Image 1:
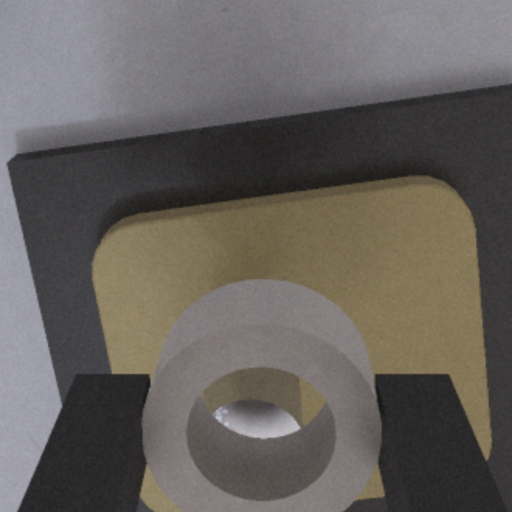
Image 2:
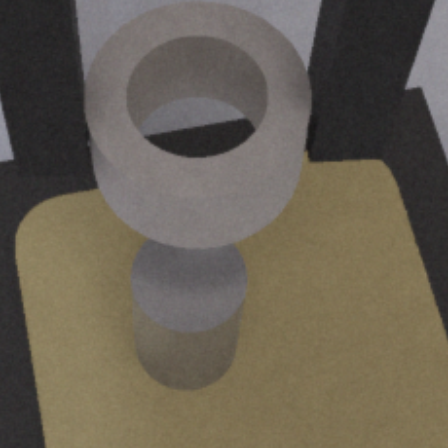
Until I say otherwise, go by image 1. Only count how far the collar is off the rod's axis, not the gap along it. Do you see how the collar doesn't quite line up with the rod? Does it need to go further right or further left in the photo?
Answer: It needs to go further left.
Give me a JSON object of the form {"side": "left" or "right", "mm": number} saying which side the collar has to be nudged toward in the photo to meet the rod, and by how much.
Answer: {"side": "left", "mm": 2.2}
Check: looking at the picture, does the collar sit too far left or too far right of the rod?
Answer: Too far right
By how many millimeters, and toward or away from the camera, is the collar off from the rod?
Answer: 18.4 mm toward the camera.
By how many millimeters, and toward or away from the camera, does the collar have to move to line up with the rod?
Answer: 18.4 mm away from the camera.
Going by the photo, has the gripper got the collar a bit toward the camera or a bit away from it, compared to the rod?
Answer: A bit toward the camera, 18.4 mm.
